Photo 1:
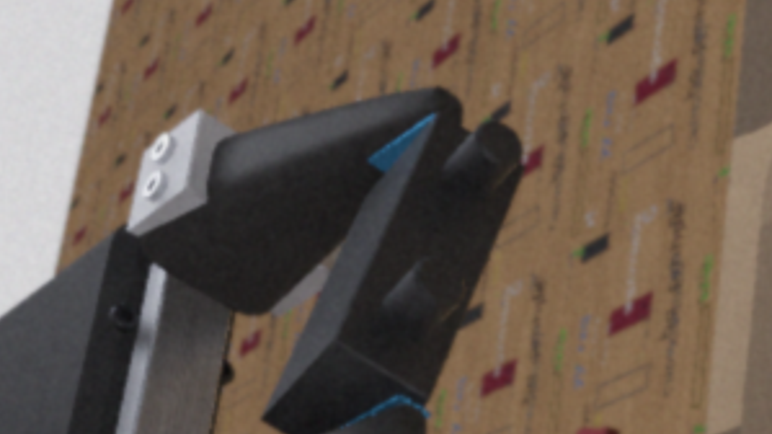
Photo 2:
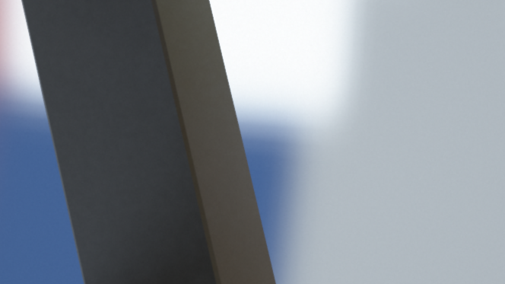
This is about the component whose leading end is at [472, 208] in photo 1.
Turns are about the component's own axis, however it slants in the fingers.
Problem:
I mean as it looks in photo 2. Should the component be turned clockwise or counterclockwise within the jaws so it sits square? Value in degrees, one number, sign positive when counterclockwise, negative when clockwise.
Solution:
-13.5

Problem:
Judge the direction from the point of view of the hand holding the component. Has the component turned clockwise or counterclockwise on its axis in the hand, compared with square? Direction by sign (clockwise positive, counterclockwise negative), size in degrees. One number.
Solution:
-13.5

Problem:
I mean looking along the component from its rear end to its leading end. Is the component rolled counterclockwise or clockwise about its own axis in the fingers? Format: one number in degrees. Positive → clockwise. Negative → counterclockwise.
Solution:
-13.5
